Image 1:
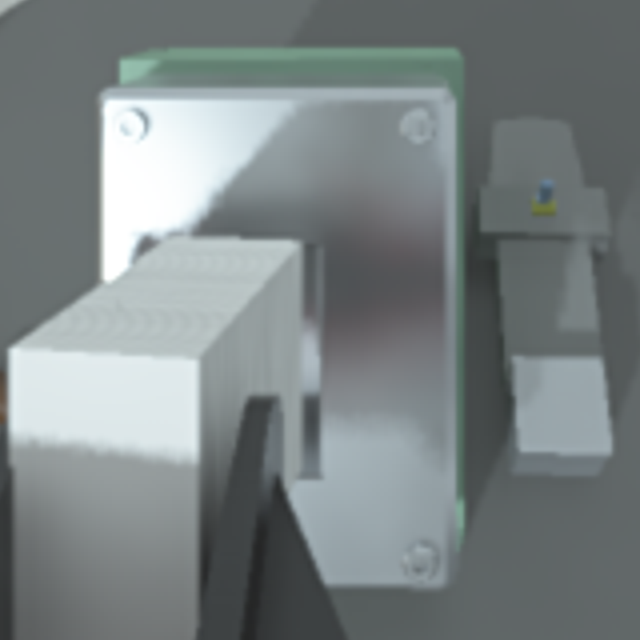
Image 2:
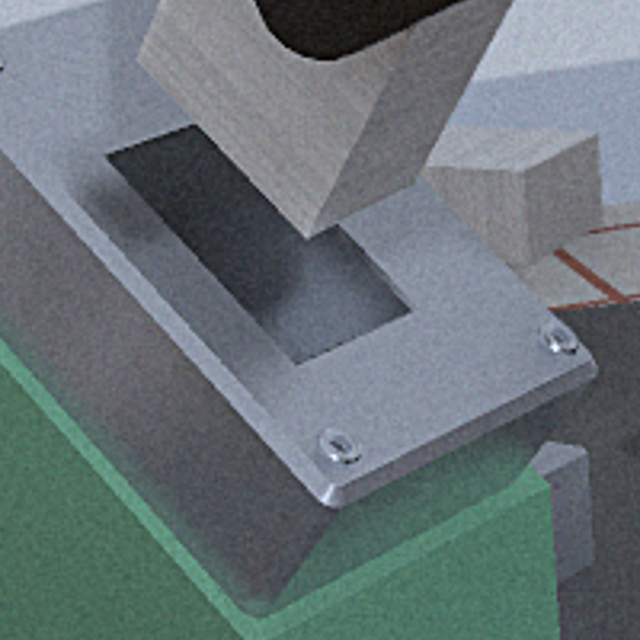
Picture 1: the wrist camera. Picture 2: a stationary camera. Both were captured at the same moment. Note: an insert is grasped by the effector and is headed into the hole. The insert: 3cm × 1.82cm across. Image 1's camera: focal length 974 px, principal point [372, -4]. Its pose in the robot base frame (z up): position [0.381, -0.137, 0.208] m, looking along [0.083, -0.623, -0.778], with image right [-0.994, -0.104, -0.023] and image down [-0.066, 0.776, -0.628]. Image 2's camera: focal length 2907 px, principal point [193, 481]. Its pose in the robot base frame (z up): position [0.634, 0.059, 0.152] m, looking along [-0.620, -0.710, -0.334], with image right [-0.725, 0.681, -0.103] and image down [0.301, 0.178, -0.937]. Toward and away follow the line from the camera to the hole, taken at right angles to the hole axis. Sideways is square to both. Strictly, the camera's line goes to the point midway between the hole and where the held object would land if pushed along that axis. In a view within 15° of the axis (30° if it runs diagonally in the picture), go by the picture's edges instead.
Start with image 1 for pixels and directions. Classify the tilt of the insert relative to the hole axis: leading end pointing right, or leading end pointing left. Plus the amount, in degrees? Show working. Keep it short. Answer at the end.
Leading end at [235, 350]
30 mm back along its center line: [150, 457]
If it were straight, that would be at [187, 460]
The difference has a component of 35.7 px left
At about 9.66 px/mm, that's 35.7 / 9.66 = 3.7 mm
Its rear end leans asin(3.7 / 30) = 7° that way, so its leading end points right
Final answer: Right, 7°
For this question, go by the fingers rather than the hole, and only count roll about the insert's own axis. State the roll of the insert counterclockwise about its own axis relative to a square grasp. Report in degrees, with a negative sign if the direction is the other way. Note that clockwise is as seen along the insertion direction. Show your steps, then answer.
Across its leading end, its midline runs from [170, 346] to [302, 354]
Square in the fingers, that would run from [170, 346] to [302, 354]
So it's rolled about 0°
Final answer: 0
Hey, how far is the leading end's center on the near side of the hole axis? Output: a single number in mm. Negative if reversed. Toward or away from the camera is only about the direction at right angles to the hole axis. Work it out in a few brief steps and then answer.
Image 1: leading end at [235, 350], hole at [244, 361]
Image 2: leading end at [275, 122], hole at [262, 233]
Let g be the gap along the axis, d the offset away from image 1's camera, and s the offset to the right in image 1
s ≈ -1.7 mm
In image 1 it looks -0.9 mm out along the axis: 0.39 g + 0.92 d + 0.01 s = -0.9
In image 2 it looks 11.6 mm out along the axis: 0.79 g - 0.45 d + 0.41 s = 11.6
Solving: g = 12.1 mm, d = -6.1 mm
Final answer: 6.1
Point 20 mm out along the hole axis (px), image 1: [219, 423]
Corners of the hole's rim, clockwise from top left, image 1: [169, 247], [318, 248], [319, 476], [171, 474]
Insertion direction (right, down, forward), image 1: [0.03, -0.02, 1.00]
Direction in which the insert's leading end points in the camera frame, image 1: [0.16, -0.01, 0.99]
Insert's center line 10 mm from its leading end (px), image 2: [304, 62]
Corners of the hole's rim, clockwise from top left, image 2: [109, 157], [231, 114], [414, 307], [296, 361]
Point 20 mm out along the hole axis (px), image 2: [336, 112]
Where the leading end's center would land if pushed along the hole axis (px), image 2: [232, 194]
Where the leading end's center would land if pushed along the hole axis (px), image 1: [249, 318]
